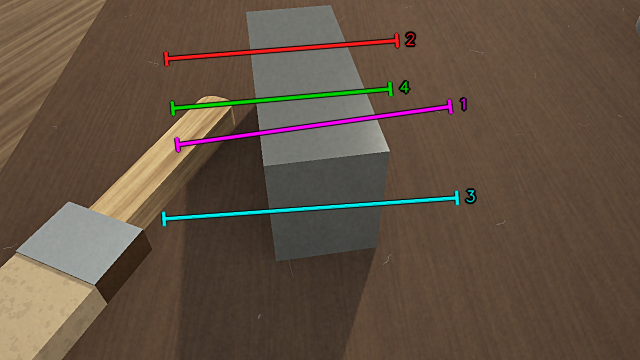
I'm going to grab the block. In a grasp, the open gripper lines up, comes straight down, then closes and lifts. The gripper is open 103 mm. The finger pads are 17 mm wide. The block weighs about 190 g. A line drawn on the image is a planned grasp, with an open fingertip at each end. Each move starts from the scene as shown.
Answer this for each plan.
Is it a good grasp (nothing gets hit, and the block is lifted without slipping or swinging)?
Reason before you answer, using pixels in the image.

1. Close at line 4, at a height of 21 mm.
Open fingertips: [172, 108] and [390, 89]
Way in: clear.
The fingers overlap it by 30 mm from their tips.
Width at the pads: 41 mm
Once gripped, the pads press on it about 5° from head-on.
Weight: about 190 g
Center of mass: [306, 120], 23 mm horizontally from the middle of where it's gripped
The pads can hold that.
Answer: Yes

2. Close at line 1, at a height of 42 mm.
Open fingertips: [177, 144] and [450, 106]
Way in: clear.
The fingers overlap it by 9 mm from their tips.
Width at the pads: 39 mm
Once gripped, the pads press on it head-on.
Weight: about 190 g
Center of mass: [306, 120], 24 mm horizontally from the middle of where it's gripped
The pads can hold that.
Answer: Yes
